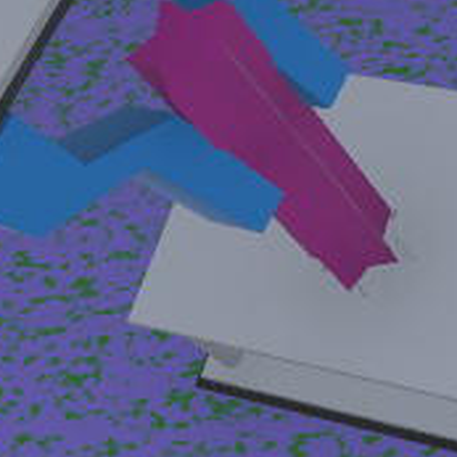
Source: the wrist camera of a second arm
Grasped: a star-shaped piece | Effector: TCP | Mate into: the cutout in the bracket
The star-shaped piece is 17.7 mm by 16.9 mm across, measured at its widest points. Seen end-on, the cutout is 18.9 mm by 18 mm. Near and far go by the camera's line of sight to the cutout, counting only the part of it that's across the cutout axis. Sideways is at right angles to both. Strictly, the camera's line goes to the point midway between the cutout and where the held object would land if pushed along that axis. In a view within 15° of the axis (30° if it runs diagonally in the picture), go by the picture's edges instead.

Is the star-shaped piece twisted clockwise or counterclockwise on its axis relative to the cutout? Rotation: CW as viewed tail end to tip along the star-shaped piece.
Clockwise
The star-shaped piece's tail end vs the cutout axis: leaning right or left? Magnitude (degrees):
Right, 1°
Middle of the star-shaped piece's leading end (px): (357, 245)
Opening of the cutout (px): (367, 250)
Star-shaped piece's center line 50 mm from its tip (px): (263, 135)
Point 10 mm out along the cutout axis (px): (348, 229)
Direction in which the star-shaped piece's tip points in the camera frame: [0.26, 0.43, 0.86]
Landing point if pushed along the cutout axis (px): (361, 249)
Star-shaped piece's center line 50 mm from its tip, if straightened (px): (252, 130)
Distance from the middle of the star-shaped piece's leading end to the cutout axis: 1.2 mm
